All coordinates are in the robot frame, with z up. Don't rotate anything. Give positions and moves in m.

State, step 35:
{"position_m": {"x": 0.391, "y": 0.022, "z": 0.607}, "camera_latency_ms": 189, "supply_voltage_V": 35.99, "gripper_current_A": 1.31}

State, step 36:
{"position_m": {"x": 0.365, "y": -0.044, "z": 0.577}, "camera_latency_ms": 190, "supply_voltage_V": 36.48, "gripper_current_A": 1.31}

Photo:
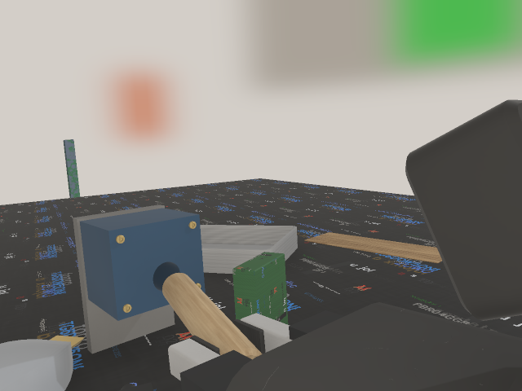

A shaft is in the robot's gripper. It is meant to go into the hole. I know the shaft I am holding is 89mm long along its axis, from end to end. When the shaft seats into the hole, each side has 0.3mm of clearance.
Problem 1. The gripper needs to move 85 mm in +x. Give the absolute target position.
{"x": 0.450, "y": -0.044, "z": 0.577}
